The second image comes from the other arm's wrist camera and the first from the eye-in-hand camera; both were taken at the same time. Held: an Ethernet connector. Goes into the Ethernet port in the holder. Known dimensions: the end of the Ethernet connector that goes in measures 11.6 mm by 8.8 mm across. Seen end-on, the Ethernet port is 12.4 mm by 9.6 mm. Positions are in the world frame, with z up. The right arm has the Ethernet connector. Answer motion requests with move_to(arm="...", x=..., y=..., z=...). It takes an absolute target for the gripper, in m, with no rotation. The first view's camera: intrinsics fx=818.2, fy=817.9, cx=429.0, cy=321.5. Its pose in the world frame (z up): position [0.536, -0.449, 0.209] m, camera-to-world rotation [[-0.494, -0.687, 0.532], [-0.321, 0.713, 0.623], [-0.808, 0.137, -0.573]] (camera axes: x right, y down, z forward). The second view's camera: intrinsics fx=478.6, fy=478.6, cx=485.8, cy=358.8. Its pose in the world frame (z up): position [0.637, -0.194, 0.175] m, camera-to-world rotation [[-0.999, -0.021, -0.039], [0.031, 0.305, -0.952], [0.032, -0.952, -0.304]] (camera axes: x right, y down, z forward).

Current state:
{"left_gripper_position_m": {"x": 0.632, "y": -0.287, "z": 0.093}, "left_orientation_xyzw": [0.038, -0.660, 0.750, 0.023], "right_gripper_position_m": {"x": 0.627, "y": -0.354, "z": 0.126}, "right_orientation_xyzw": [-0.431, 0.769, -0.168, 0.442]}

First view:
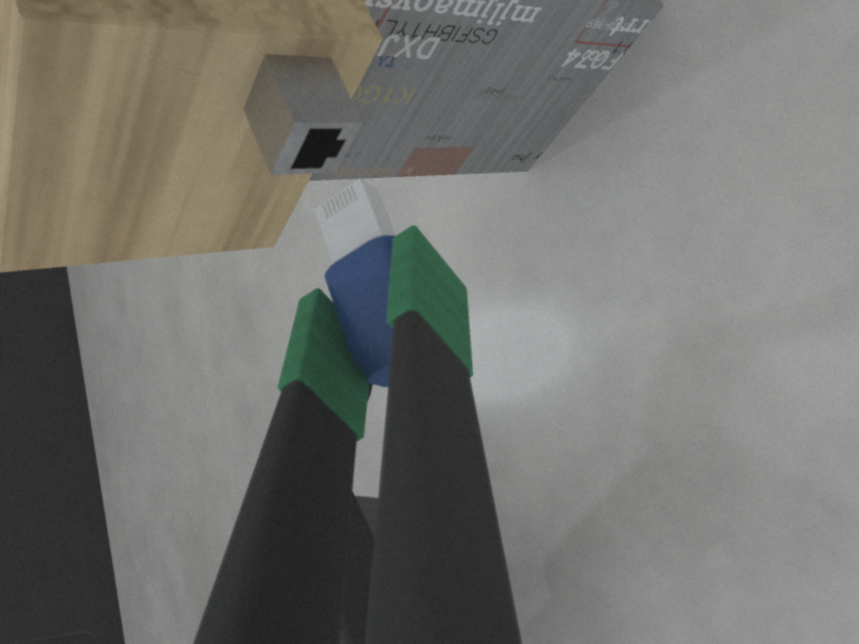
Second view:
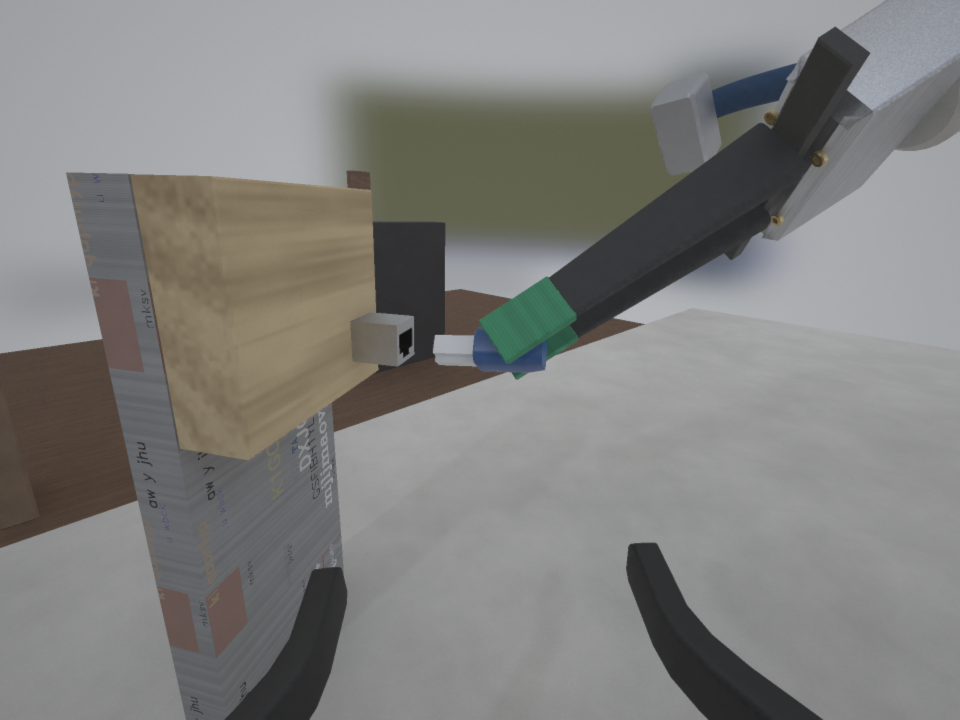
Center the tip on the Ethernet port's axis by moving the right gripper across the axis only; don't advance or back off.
move_to(arm="right", x=0.627, y=-0.354, z=0.128)
